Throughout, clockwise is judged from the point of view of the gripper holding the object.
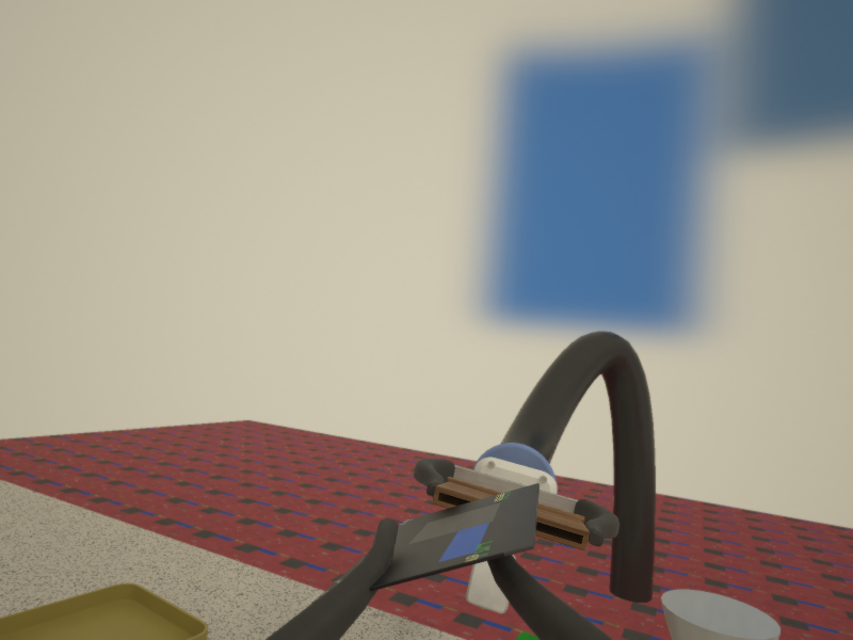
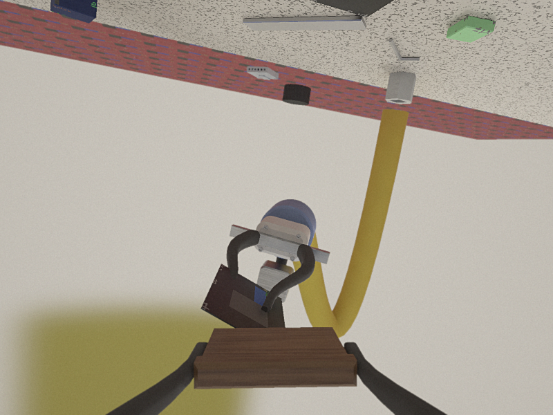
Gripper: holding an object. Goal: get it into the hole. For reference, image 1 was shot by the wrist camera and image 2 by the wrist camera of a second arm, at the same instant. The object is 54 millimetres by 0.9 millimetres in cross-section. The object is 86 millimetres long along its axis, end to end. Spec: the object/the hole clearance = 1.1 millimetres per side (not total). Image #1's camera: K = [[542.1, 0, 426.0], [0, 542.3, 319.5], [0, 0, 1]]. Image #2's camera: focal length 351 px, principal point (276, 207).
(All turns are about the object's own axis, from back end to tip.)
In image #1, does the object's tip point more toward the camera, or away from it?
Away
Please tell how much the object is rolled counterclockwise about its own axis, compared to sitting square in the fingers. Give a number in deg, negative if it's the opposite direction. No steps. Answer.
17
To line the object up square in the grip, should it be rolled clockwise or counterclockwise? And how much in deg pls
Clockwise, 17°
